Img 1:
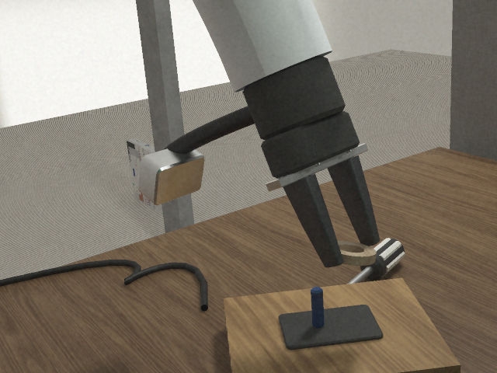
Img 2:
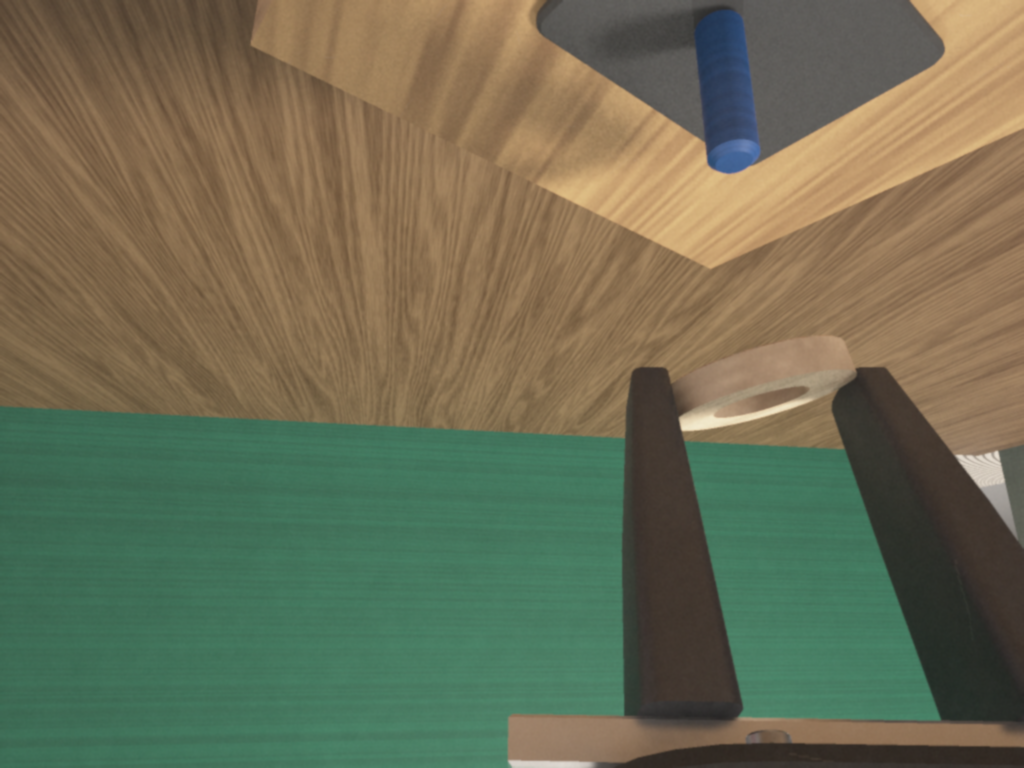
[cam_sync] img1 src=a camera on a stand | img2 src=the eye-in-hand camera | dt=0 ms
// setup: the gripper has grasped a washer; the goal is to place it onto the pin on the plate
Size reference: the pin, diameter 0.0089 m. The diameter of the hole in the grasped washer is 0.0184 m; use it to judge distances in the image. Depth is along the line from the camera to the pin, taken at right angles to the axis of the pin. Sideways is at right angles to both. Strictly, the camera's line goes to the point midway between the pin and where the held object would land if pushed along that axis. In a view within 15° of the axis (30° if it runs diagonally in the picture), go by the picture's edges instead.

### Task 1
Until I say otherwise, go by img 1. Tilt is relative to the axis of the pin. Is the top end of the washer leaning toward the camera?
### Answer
No
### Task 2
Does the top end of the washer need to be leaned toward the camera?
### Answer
Yes
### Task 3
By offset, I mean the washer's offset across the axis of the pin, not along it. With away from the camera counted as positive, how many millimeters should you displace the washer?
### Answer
10 mm
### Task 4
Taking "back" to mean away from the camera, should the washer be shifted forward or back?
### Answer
back
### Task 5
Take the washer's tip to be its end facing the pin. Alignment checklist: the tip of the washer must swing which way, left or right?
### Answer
right
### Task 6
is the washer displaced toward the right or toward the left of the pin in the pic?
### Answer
toward the right
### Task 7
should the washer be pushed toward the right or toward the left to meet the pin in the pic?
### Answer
toward the left
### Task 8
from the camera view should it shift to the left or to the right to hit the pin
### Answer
to the left
